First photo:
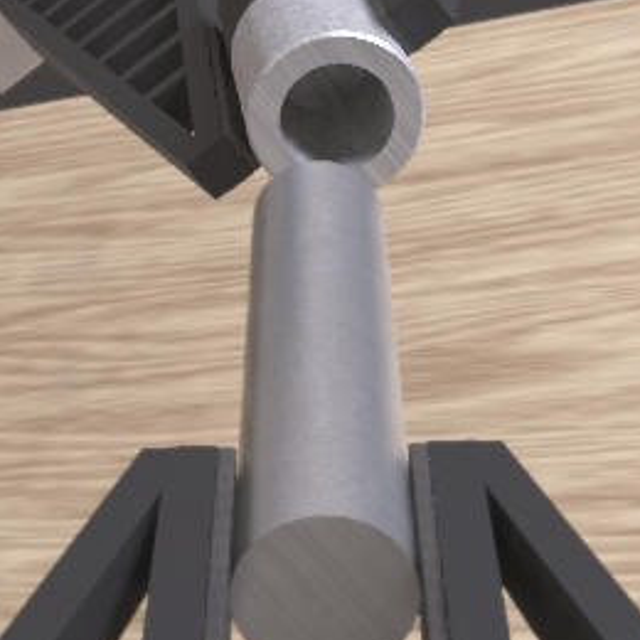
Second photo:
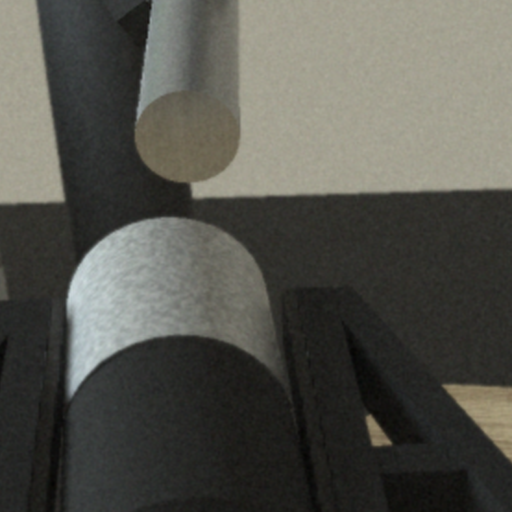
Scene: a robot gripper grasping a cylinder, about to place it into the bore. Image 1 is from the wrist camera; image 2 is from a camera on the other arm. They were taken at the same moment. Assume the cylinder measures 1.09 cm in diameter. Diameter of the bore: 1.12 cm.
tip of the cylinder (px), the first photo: [318, 221]
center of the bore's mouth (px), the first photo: [337, 118]
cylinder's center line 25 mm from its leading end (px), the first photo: [320, 361]
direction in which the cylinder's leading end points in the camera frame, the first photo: [-0.03, -0.37, 0.93]
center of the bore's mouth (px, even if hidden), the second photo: [167, 304]
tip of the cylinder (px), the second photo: [187, 137]
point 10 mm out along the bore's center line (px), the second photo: [162, 250]
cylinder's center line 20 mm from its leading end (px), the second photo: [192, 56]
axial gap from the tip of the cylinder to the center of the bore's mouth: 26.9 mm
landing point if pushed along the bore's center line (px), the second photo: [204, 261]
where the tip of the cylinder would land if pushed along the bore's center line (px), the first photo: [284, 109]

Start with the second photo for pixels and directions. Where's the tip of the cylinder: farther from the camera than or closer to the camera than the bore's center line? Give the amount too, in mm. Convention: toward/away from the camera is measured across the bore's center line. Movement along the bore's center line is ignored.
3.7 mm closer

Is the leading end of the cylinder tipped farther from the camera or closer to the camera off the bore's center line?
farther

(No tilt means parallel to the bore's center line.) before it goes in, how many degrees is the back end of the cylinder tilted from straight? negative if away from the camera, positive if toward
+4°

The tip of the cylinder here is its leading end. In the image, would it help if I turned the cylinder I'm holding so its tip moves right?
Yes

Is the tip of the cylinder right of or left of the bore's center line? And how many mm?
3.6 mm right

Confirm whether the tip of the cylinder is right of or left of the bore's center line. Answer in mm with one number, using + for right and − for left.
3.6
